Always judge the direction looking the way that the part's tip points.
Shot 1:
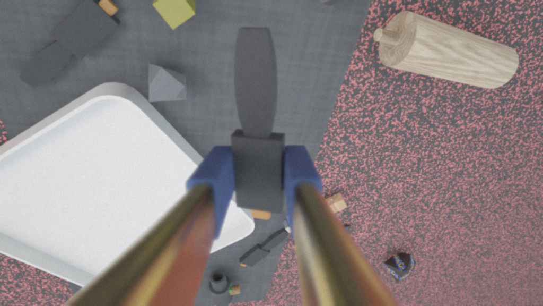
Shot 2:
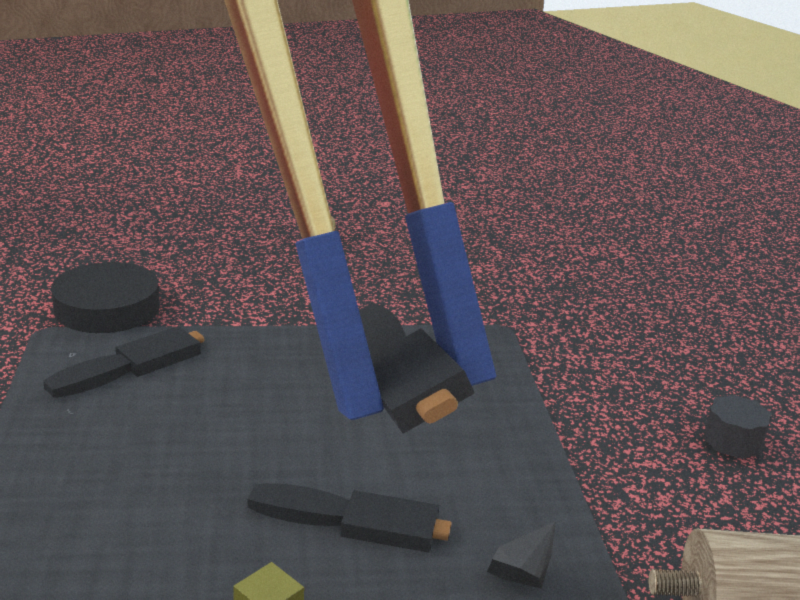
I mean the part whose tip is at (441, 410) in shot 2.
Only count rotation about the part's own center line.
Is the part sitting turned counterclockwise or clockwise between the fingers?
clockwise
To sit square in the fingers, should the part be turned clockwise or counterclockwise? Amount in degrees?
14 deg counterclockwise
